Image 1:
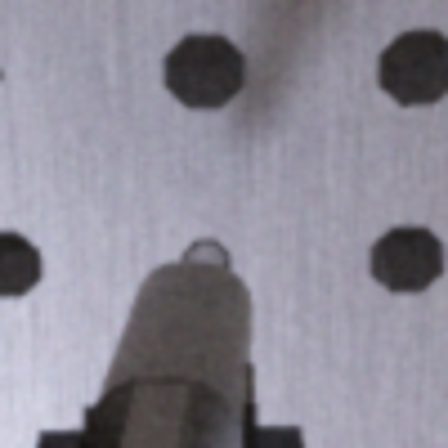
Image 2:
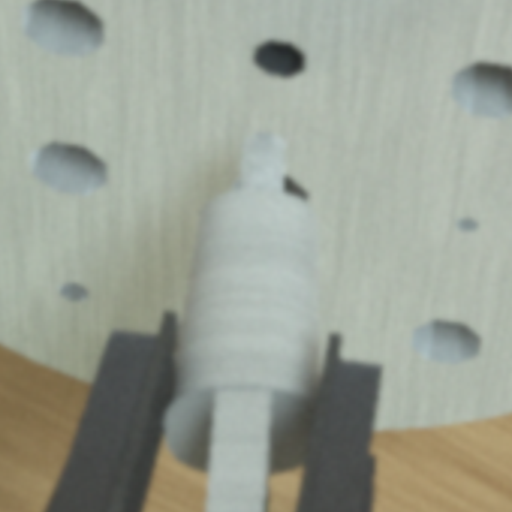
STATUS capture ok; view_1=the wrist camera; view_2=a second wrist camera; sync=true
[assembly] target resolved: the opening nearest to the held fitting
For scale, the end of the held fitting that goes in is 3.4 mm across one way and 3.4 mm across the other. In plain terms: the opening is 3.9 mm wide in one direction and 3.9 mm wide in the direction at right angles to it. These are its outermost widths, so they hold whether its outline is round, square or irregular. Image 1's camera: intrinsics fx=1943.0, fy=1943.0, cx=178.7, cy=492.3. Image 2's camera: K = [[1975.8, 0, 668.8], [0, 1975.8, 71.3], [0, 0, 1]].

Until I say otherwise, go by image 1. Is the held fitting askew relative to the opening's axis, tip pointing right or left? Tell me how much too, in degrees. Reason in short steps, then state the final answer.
Tip at (206, 261)
20 mm back along its center line: (179, 386)
If it were straight, that would be at (209, 386)
The difference has a component of 30.4 px left
At about 13.18 px/mm, that's 30.4 / 13.18 = 2.3 mm
Its back end leans asin(2.3 / 20) = 7° that way, so its tip points right
Final answer: 7° right
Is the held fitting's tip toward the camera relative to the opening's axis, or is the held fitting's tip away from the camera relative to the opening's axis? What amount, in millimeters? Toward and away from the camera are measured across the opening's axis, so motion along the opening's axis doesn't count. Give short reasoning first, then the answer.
Image 1: tip at (206, 261), opening at (205, 262)
Image 2: tip at (264, 145), opening at (279, 59)
Let g be the gap along the axis, d the offset away from image 1's camera, and s the offset to the right in image 1
s ≈ 0.1 mm
In image 1 it looks -0.1 mm out along the axis: 0.47 g + 0.88 d = -0.1
In image 2 it looks 7.2 mm out along the axis: 0.72 g - 0.69 d + 0.09 s = 7.2
Solving: g = 6.5 mm, d = -3.6 mm
Final answer: 3.6 mm toward
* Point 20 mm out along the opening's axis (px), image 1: (208, 381)
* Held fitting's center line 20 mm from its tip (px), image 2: (250, 342)
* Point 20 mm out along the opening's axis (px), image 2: (236, 242)
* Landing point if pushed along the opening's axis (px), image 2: (277, 88)
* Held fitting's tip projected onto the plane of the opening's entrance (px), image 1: (205, 225)
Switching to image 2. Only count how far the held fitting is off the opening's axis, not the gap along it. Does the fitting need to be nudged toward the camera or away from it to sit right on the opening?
Toward it
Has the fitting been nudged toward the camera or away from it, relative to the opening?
Away from it
